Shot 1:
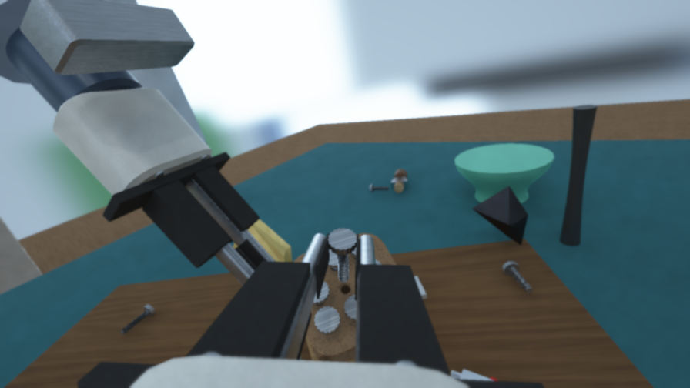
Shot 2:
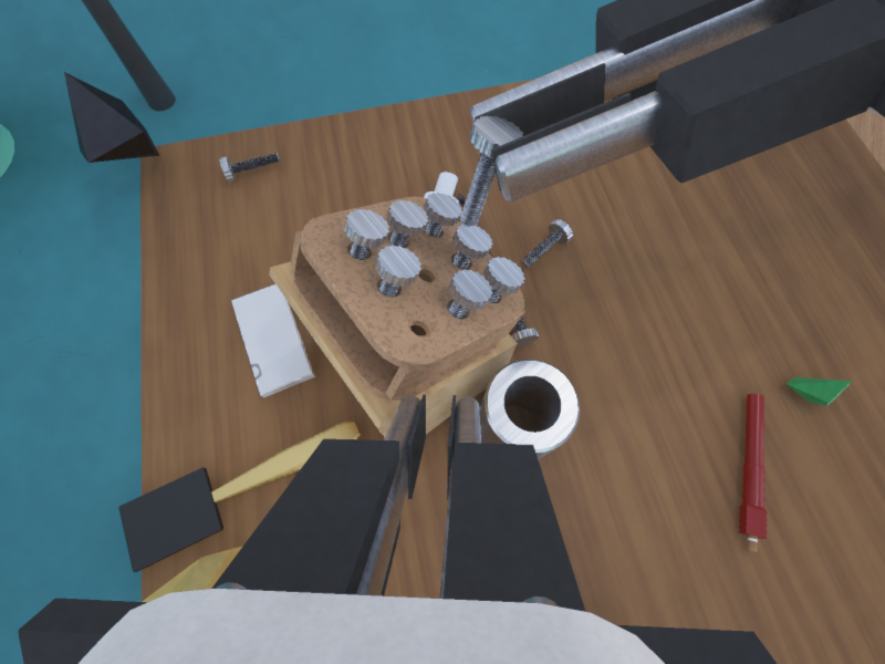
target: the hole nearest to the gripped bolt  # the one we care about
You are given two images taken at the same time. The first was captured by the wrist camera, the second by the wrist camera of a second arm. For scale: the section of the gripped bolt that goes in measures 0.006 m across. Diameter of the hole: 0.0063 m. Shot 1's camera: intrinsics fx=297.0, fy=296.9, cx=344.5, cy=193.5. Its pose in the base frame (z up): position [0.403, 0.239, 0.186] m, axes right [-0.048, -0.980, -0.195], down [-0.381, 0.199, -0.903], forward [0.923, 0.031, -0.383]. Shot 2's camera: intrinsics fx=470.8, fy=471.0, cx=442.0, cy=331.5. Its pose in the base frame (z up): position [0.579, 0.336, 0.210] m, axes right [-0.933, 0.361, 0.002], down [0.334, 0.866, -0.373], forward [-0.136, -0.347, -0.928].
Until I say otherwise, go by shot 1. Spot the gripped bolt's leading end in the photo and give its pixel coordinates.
[343, 277]
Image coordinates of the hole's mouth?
[345, 288]
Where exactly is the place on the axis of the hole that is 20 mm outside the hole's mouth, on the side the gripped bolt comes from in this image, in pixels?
[344, 273]
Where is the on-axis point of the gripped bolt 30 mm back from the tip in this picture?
[342, 241]
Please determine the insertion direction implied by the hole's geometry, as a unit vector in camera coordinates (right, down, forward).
[0.03, 0.67, 0.74]
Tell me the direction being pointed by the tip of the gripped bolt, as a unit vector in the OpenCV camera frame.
[0.02, 0.77, 0.63]
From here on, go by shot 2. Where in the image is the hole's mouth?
[427, 273]
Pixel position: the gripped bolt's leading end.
[468, 221]
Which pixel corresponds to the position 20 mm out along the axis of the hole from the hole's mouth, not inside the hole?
[447, 232]
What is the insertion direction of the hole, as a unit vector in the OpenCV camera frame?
[-0.36, 0.58, 0.73]
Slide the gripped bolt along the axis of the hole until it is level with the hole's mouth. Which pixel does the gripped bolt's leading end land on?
[441, 274]
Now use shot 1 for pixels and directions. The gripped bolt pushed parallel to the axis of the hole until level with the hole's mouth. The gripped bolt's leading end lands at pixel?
[345, 296]
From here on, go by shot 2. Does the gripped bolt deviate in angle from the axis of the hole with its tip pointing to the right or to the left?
right
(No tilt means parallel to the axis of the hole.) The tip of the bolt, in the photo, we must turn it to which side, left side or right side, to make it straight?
left
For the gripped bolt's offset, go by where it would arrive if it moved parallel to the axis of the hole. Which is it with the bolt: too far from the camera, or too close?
Too far from the camera, 3.0 mm.
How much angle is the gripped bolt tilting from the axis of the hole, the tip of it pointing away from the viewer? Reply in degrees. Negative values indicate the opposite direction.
5
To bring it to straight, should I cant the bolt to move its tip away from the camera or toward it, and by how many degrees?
Tip toward the camera, 5°
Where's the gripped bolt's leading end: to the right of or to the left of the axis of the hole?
right
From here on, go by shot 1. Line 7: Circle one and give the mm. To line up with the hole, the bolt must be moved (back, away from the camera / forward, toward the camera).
Back, away from the camera, 5.3 mm
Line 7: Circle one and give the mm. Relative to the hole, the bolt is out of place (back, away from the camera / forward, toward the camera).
Forward, toward the camera, 5.3 mm
